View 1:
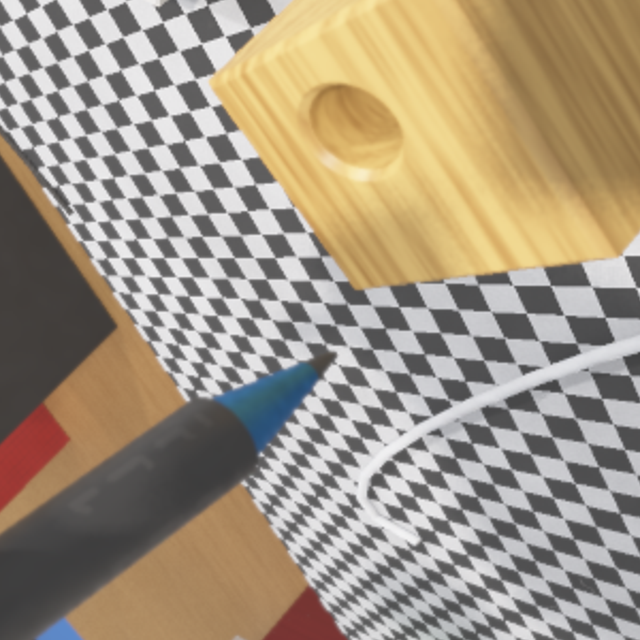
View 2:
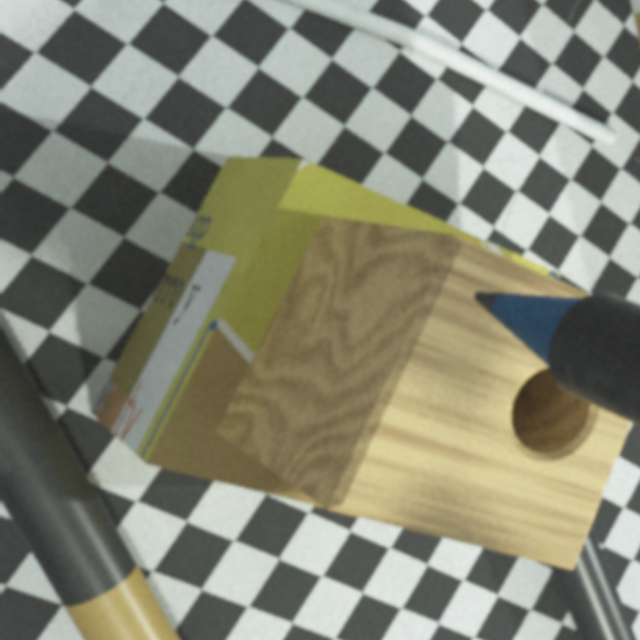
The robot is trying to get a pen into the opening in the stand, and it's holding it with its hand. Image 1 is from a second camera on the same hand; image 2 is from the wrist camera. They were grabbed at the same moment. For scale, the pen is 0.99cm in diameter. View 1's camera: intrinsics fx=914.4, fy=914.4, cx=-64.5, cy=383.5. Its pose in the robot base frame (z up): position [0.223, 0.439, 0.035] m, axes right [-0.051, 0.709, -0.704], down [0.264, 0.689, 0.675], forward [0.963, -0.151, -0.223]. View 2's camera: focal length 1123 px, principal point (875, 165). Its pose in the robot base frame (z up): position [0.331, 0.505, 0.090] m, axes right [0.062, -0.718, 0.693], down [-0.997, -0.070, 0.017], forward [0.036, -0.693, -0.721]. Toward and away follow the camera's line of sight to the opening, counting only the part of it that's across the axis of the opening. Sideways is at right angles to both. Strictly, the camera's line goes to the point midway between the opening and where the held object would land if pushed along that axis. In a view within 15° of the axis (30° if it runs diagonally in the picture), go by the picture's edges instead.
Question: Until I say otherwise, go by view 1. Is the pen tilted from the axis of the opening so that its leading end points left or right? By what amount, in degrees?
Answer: 10 degrees right
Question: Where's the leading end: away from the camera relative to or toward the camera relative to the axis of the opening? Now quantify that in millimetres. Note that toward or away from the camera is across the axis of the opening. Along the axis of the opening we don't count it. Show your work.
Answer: View 1: leading end at (334, 354), opening at (349, 133)
View 2: leading end at (478, 296), opening at (554, 410)
Let g be the gap along the axis, d the offset away from view 1's camera, and s the offset to the right in view 1
s ≈ 14.6 mm
In view 1 it looks 17.8 mm out along the axis: 0.77 g + 0.64 d - 0.06 s = 17.8
In view 2 it looks -8.1 mm across the axis (down is positive): -0.9 d + 0.43 s = -8.1
Solving: g = 11.0 mm, d = 16.0 mm
Answer: 16.0 mm away
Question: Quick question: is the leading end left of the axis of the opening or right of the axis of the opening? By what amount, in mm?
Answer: 14.6 mm right
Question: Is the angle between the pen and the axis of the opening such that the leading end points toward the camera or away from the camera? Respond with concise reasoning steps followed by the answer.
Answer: If it were straight, the pen would be seen about 60° from end-on
It's seen about 50° from end-on
Its tail end leans 60 - 50 = 10° toward the camera, so its leading end points away from the camera
Answer: Away
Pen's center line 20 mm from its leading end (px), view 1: (208, 445)
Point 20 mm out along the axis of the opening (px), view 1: (225, 260)
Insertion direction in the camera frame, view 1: [0.70, -0.67, 0.22]
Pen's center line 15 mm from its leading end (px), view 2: (570, 334)
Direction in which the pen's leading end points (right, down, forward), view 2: [-0.79, -0.18, 0.58]
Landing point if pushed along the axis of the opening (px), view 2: (434, 286)
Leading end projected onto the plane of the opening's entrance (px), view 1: (392, 290)
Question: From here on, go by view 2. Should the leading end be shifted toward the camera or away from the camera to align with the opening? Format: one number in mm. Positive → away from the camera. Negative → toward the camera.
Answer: 19.6
